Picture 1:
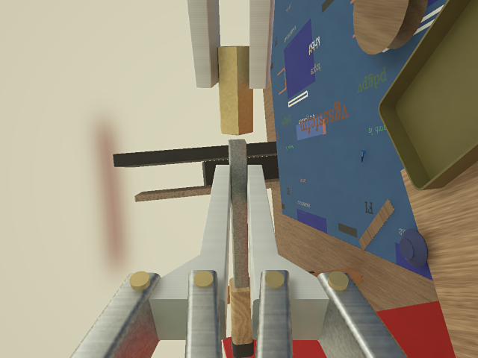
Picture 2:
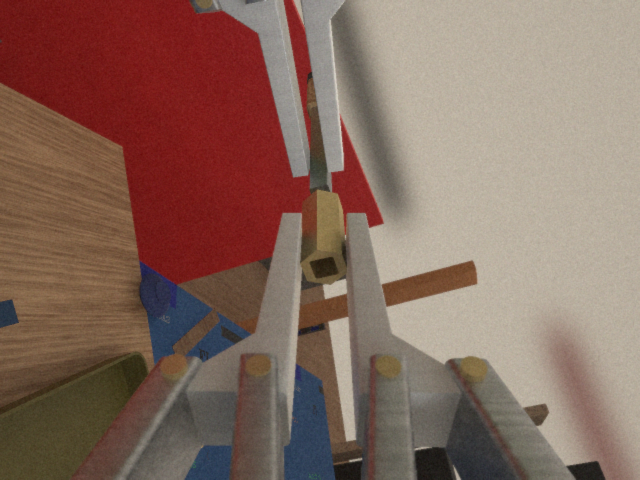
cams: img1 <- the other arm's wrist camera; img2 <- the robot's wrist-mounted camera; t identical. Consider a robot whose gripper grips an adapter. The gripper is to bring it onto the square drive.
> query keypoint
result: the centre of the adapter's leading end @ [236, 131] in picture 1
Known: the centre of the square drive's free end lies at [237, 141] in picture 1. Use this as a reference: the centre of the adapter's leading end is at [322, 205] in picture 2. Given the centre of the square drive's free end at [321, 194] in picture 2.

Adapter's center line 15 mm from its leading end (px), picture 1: [235, 90]
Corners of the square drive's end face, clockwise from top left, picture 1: [228, 139], [244, 138], [246, 143], [229, 144]
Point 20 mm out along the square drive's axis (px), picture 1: [235, 87]
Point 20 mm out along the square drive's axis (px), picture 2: [321, 231]
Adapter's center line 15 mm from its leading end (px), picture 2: [323, 234]
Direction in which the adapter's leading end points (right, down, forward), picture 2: [-0.01, -0.62, 0.78]
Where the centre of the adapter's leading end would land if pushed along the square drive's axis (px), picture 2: [322, 199]
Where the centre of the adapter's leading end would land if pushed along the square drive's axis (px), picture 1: [236, 139]
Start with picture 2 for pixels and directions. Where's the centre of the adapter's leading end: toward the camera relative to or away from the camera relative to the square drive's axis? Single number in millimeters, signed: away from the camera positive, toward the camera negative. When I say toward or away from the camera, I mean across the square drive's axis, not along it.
2.2
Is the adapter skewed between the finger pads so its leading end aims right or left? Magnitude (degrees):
Left, 1 degree
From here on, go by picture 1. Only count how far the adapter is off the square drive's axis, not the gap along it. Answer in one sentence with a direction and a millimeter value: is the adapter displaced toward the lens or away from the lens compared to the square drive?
It is displaced 2.2 mm away from the lens.
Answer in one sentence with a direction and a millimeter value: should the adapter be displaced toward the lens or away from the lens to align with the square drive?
It should be displaced 2.2 mm toward the lens.
